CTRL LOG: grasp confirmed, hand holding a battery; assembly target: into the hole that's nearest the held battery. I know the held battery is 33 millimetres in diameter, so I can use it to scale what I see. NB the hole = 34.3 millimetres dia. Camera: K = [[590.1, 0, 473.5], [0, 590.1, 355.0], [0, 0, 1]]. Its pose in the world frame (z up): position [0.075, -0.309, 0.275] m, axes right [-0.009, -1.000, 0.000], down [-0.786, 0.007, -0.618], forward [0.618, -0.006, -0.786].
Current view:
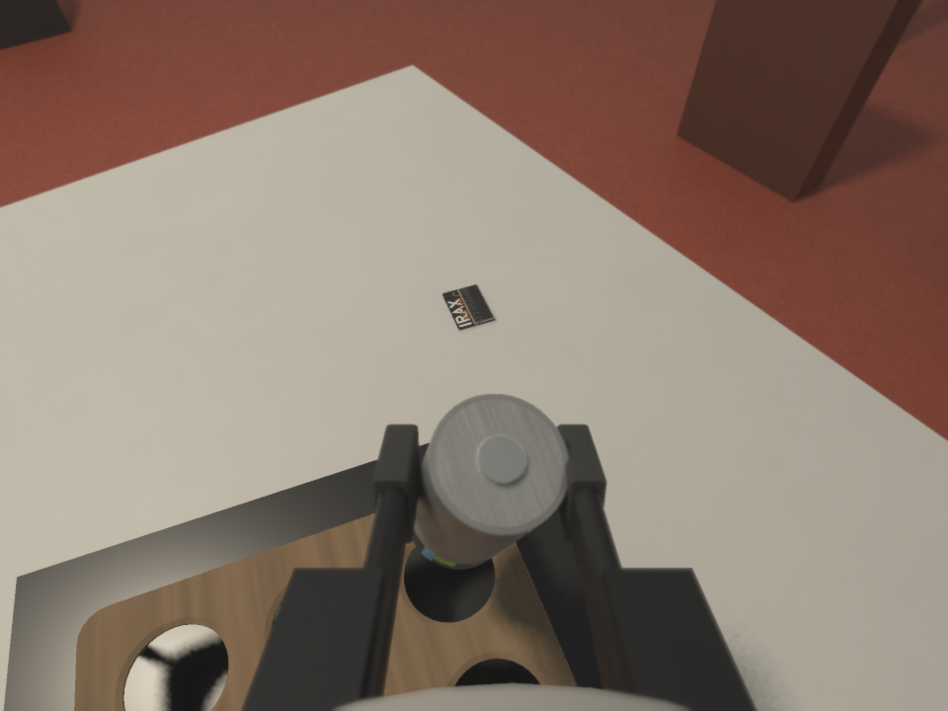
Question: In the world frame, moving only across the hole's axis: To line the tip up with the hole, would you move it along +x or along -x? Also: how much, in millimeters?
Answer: 4 mm -x

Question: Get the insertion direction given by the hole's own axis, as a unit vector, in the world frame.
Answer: [0.00, 0.00, -1.00]

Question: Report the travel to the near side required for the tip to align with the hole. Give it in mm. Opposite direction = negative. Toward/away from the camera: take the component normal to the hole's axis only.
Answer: 3

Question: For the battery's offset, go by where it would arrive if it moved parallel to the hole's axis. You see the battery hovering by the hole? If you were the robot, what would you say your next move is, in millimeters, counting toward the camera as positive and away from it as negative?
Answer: +3 mm

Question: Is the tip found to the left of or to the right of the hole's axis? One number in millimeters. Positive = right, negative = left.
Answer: 5

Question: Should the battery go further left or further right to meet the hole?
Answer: left

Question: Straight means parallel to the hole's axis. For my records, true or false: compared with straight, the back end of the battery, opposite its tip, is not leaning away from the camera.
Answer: True

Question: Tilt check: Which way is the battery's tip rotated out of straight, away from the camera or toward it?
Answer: The tip is rotated 13° away from the camera.

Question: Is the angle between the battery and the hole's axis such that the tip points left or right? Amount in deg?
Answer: 9 degrees left

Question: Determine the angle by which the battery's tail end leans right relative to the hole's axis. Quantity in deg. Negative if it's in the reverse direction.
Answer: 9

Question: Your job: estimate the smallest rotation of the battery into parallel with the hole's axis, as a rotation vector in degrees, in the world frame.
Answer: [-10, 12, 0]
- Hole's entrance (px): [449, 573]
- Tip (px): [458, 514]
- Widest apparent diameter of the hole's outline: 94 px
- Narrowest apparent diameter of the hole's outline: 91 px
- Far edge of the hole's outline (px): [446, 529]
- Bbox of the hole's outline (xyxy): [403, 528, 495, 621]
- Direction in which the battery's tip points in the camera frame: [-0.18, 0.44, 0.88]
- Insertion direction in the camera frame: [0.00, 0.62, 0.79]
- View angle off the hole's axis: 18 degrees
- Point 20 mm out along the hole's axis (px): [447, 554]
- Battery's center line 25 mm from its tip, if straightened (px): [456, 479]
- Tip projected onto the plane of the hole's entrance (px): [460, 563]
